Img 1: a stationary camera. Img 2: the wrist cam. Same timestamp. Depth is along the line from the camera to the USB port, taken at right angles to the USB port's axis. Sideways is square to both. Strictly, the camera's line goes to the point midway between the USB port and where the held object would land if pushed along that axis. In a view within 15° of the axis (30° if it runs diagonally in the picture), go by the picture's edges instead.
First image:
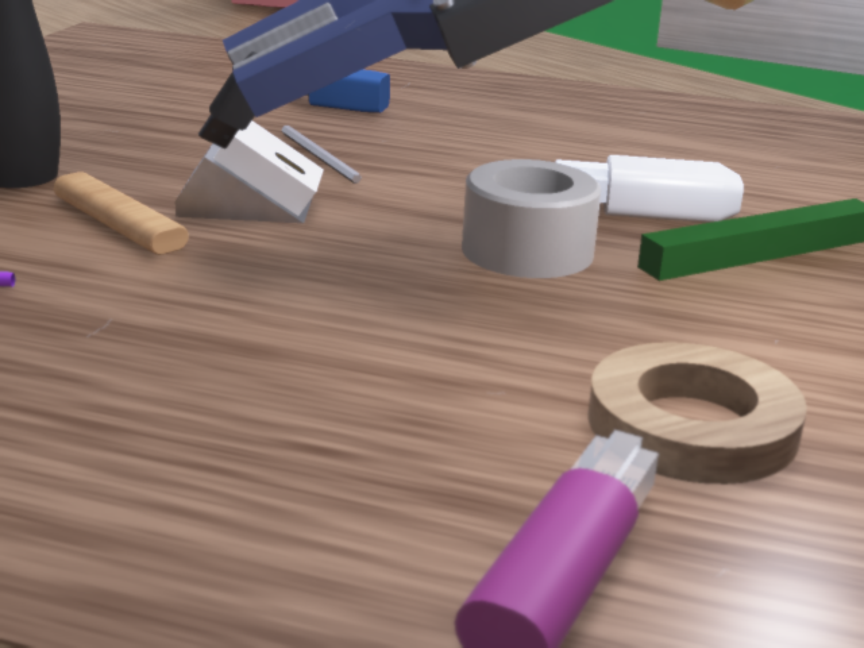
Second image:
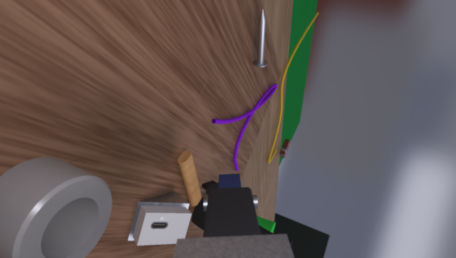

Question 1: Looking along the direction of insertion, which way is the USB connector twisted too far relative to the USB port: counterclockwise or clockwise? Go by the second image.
counterclockwise

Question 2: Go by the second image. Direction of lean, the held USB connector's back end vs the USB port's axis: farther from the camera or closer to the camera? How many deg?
closer, 1 degree

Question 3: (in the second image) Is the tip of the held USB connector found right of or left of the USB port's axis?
right

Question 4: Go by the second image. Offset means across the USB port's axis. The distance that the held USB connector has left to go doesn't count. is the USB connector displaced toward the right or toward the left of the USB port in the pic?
toward the right

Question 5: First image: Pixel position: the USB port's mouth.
(290, 163)

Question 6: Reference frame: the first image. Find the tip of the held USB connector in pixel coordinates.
(212, 141)

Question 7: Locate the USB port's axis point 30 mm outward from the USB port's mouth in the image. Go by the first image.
(351, 76)

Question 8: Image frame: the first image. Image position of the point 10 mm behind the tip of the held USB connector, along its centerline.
(233, 110)

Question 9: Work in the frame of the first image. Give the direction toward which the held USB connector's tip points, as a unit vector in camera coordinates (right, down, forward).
[-0.59, 0.71, 0.39]

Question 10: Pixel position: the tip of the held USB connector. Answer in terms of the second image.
(207, 183)

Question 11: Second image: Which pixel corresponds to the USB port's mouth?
(159, 225)

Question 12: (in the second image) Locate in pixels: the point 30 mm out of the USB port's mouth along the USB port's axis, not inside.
(182, 257)

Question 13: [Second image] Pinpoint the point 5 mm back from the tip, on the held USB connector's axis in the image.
(212, 187)

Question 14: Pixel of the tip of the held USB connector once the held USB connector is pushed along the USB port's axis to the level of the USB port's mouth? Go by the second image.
(205, 182)

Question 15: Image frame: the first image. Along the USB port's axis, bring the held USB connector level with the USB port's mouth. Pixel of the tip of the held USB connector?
(206, 150)

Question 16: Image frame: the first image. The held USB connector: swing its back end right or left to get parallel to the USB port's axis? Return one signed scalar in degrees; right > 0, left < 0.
0
